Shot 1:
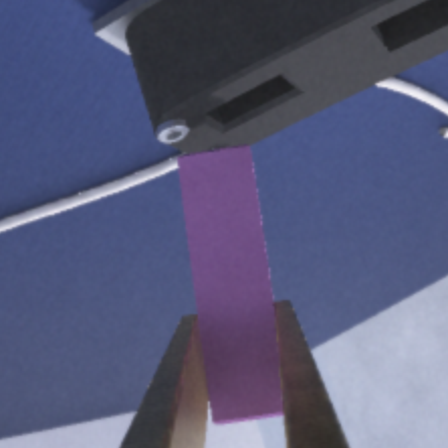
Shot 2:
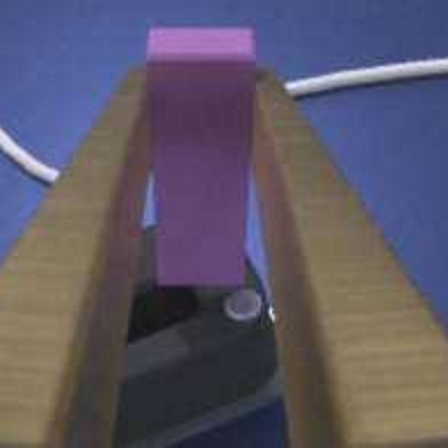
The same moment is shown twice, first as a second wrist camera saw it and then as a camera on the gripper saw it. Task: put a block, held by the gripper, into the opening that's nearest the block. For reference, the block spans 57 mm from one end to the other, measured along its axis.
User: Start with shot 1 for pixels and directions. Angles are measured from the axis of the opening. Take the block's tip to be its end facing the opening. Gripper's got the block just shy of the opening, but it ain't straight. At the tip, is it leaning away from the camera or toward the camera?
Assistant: Toward
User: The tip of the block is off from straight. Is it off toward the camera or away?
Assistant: toward
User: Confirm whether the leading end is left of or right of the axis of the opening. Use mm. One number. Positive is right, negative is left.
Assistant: -10.9
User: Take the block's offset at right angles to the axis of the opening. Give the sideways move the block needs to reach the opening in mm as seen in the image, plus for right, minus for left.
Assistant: +10.9 mm
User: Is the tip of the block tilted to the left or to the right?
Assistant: The tip is tilted to the right.
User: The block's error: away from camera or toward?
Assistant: Away from the camera.
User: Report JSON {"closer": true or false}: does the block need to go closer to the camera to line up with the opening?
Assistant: {"closer": true}
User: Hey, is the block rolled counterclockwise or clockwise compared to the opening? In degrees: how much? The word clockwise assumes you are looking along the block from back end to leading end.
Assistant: Clockwise, 21 degrees
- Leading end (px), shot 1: (214, 153)
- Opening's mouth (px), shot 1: (251, 104)
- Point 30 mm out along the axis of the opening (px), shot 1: (296, 230)
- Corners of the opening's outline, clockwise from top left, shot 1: (203, 117), (279, 77), (297, 92), (225, 129)
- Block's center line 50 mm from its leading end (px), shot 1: (247, 385)
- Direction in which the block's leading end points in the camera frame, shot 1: [-0.14, -0.98, 0.13]
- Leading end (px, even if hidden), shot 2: (201, 271)
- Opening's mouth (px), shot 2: (151, 307)
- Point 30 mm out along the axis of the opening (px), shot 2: (113, 221)
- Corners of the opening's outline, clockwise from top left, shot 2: (98, 304), (187, 270), (205, 309), (113, 345)
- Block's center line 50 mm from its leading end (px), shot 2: (201, 76)
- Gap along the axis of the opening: 6.9 mm
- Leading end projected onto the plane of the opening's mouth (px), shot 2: (207, 289)
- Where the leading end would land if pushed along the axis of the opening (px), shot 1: (205, 126)
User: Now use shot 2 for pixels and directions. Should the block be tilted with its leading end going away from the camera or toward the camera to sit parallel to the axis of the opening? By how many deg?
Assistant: Away, 1 degree
